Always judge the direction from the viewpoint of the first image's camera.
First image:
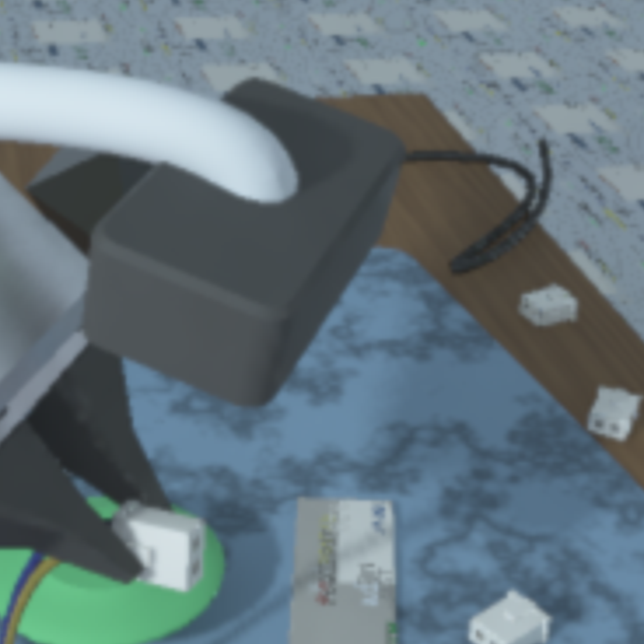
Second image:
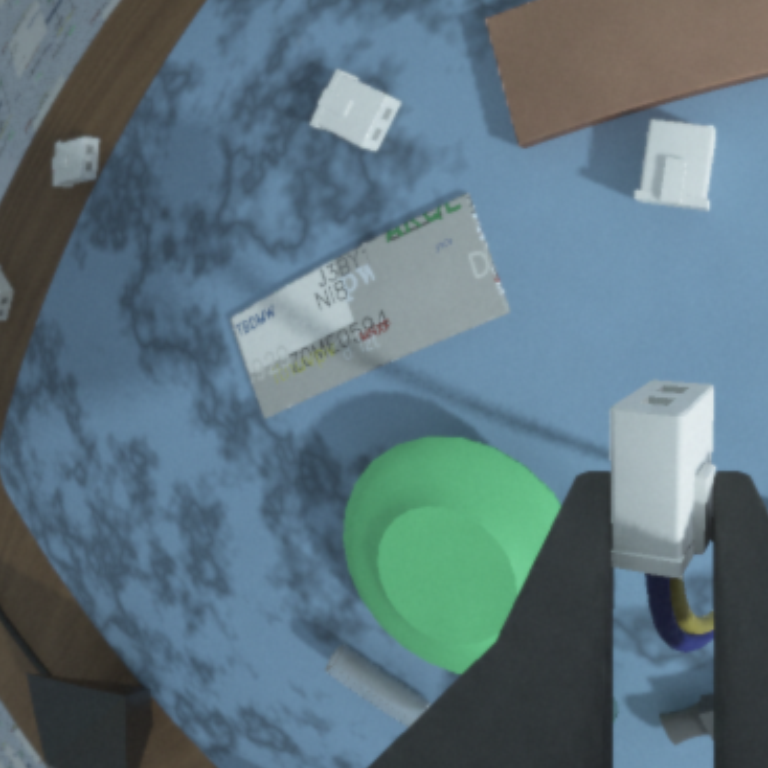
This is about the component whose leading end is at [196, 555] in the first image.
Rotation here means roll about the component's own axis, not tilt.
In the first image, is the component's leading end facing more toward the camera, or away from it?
toward
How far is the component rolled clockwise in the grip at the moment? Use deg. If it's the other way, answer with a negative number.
17
